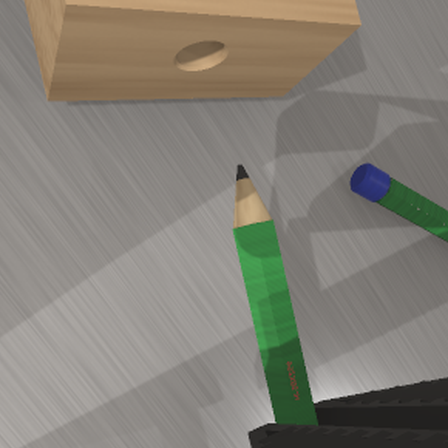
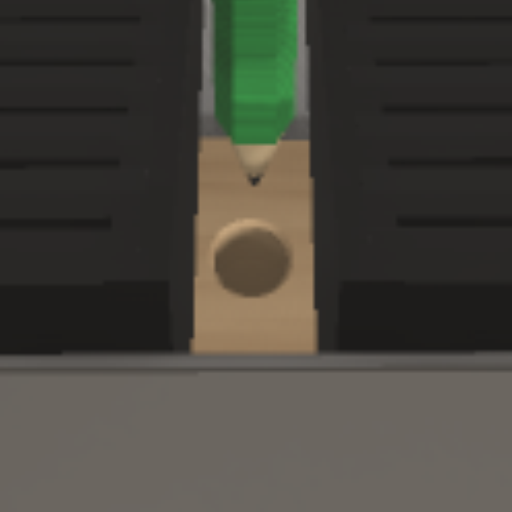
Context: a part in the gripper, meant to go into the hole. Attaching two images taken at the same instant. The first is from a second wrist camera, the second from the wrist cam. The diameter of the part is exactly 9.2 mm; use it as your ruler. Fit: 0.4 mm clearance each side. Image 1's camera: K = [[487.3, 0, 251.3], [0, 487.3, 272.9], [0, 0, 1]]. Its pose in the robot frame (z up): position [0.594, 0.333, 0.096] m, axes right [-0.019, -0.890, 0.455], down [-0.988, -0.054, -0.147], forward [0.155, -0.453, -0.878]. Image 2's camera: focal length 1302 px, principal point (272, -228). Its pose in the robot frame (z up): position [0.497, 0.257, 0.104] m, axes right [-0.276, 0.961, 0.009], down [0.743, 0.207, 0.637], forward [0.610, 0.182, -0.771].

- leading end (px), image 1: (239, 164)
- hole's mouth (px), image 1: (201, 56)
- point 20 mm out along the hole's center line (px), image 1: (224, 150)
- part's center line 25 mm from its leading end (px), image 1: (267, 290)
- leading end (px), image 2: (254, 183)
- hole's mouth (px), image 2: (251, 257)
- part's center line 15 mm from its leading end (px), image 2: (254, 98)
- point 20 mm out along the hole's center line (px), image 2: (254, 172)
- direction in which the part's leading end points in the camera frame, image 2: [-0.01, 0.82, 0.57]
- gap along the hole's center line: 2.46 cm
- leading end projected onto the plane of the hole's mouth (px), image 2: (250, 289)
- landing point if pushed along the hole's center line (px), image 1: (210, 44)
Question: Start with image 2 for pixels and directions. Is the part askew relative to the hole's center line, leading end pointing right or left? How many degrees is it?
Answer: 1.5 deg right
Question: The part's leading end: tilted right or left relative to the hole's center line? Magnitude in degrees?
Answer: 1.5 deg right
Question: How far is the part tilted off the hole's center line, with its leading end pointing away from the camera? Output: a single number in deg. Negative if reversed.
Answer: -4.8
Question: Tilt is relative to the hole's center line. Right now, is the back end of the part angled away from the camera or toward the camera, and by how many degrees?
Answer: Away from the camera, 4.8 degrees
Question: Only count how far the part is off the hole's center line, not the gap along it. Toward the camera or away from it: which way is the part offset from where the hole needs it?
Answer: Toward
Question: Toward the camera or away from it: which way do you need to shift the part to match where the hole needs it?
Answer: Away
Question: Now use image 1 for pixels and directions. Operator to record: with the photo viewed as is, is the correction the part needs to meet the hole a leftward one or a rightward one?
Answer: Leftward
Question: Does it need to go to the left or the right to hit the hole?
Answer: left
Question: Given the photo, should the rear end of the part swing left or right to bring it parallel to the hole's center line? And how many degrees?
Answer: 1.3 deg right
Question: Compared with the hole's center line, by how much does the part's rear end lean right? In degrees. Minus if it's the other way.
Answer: -1.3
